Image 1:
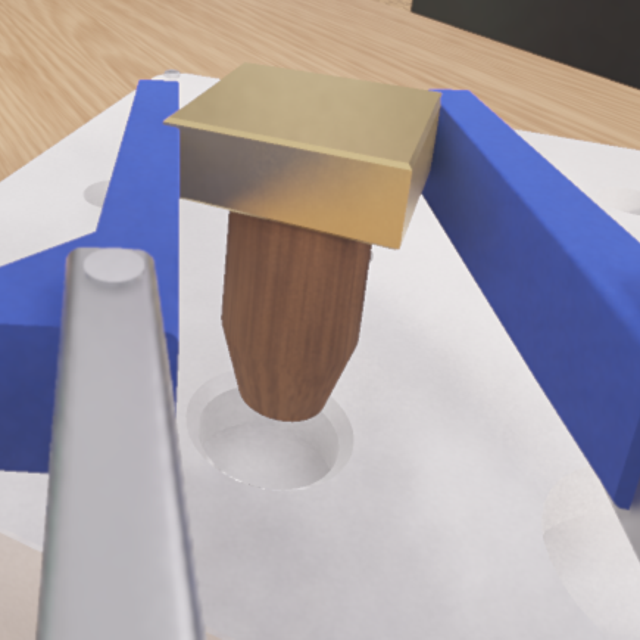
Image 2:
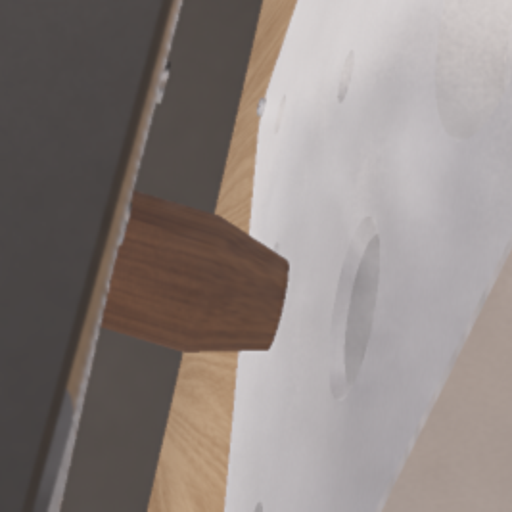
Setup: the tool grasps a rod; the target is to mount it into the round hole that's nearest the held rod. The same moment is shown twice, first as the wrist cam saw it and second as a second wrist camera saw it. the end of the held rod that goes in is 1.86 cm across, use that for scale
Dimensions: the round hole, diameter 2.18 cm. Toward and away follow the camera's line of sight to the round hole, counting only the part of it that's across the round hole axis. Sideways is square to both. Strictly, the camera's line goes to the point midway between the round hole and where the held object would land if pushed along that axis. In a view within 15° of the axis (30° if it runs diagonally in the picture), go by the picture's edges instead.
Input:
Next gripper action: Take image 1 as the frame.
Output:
Move the rod 1.4 mm to the left and 7.0 mm further from the camera. Then slide it straight in.
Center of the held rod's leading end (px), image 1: (281, 391)
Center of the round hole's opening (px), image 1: (268, 423)
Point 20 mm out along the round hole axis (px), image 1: (279, 316)
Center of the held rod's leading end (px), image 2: (277, 304)
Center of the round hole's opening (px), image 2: (353, 305)
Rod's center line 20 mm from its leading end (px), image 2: (143, 264)
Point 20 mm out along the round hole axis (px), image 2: (224, 270)
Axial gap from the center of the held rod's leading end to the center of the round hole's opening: 12.3 mm
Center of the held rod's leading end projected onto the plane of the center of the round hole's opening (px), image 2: (360, 327)
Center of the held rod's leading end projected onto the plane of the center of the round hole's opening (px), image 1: (274, 458)
